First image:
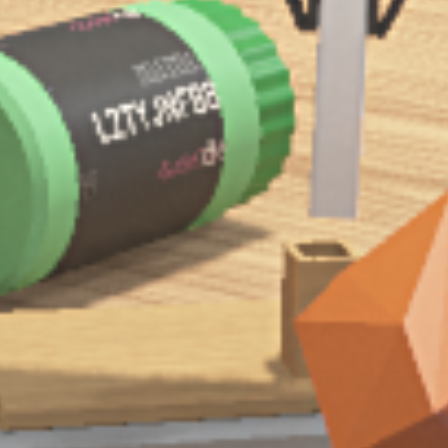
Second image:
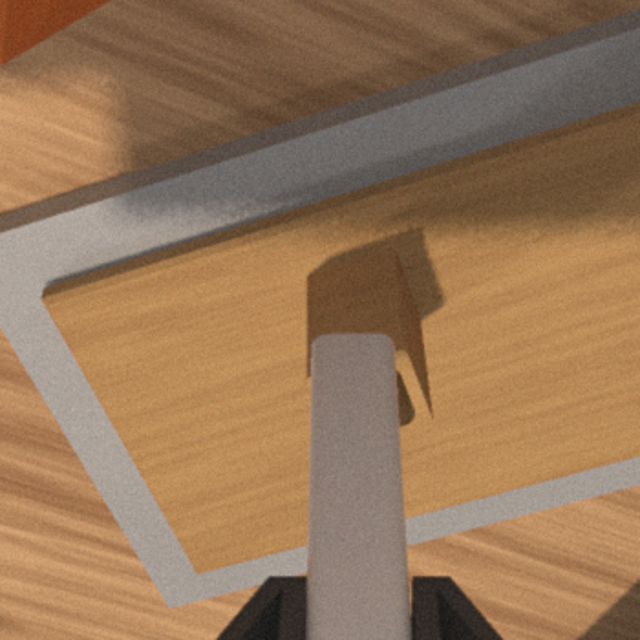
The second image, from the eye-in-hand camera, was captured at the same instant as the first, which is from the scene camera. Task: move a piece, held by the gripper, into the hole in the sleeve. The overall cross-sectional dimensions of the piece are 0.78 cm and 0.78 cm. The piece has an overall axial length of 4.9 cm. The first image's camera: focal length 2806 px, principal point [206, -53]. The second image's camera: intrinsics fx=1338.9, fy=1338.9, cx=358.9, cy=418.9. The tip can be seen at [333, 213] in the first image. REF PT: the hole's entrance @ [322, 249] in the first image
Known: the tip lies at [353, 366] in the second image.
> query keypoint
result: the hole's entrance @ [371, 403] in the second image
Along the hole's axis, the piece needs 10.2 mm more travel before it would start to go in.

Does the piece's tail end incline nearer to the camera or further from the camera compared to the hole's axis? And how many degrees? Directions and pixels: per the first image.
further, 2 degrees
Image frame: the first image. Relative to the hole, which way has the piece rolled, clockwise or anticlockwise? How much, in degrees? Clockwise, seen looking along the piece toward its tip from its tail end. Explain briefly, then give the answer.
Across its tip, its midline runs from [309, 211] to [357, 214]
Matched to the hole, that would run from [310, 213] to [356, 212]
So it's rolled about 18° clockwise
So: clockwise, 18 degrees
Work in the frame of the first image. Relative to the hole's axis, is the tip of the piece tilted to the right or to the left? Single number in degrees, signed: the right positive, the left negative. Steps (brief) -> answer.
Tip at [333, 213]
30 mm back along its center line: [343, 34]
If it were straight, that would be at [339, 35]
The difference has a component of 3.5 px to the right
At about 6.23 px/mm, that's 3.5 / 6.23 = 0.6 mm
Its tail end leans asin(0.6 / 30) = 1° that way, so its tip points to the left
So: -1
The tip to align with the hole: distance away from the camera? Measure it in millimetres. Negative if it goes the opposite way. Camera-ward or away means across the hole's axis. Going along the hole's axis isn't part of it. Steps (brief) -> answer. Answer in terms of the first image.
The first image: tip at [333, 213], hole at [322, 249]
The second image: tip at [353, 366], hole at [371, 403]
Let g be the gap along the axis, d the offset away from the first image's camera, and s the offset to the right in the first image
s ≈ 1.6 mm
In the first image it looks 6.0 mm out along the axis: 0.95 g + 0.3 d = 6.0
In the second image it looks -3.7 mm out along the axis: 0.6 g + 0.8 d - 0.01 s = -3.7
Solving: g = 10.2 mm, d = -12.2 mm
So: 12.2
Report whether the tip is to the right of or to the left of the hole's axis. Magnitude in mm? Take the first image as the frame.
right, 1.6 mm
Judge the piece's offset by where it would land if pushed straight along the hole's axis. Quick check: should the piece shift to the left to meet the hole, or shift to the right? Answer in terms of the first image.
It should shift to the left.
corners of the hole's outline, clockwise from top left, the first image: [292, 243], [340, 241], [353, 256], [304, 258]
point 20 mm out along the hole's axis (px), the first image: [326, 135]
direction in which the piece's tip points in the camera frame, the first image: [-0.04, 0.98, 0.17]
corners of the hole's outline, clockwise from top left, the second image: [321, 384], [396, 362], [419, 421], [346, 442]
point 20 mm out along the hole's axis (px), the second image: [379, 529]
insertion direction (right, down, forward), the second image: [-0.03, -0.61, 0.79]
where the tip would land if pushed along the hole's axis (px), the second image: [350, 307]
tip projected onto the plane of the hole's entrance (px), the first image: [331, 272]
